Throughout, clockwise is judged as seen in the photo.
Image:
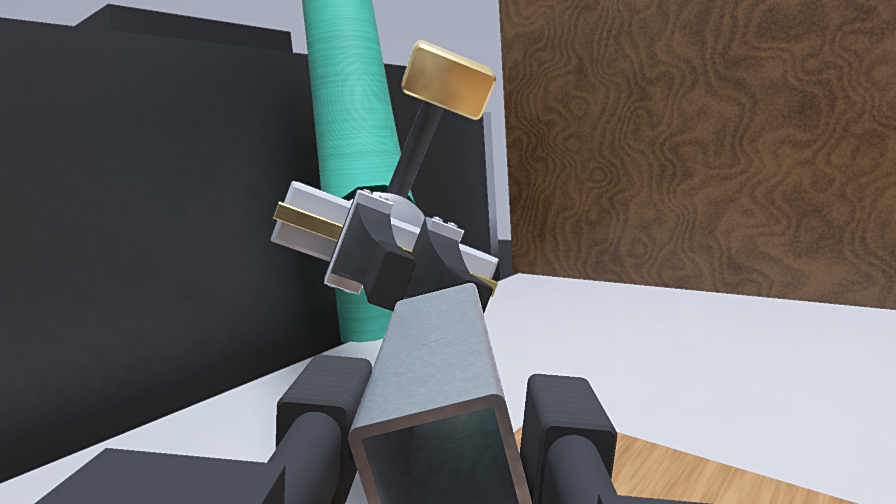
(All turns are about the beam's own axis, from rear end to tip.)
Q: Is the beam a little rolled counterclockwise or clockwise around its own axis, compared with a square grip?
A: counterclockwise
